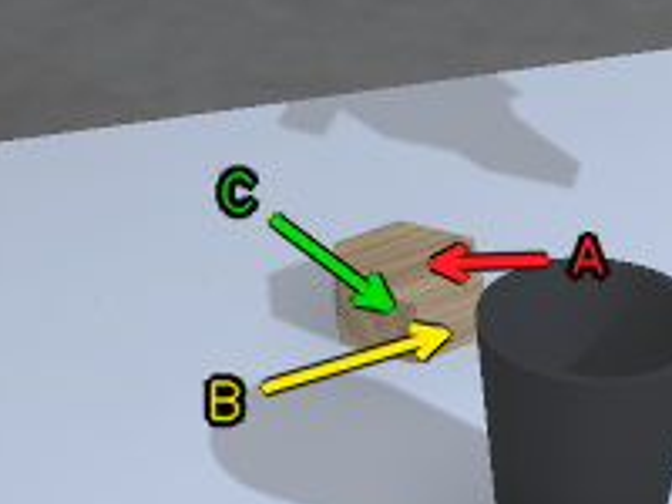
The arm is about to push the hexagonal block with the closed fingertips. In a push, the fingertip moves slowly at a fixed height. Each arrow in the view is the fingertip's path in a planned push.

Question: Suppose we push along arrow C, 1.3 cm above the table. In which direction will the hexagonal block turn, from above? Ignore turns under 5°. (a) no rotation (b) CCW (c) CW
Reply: b
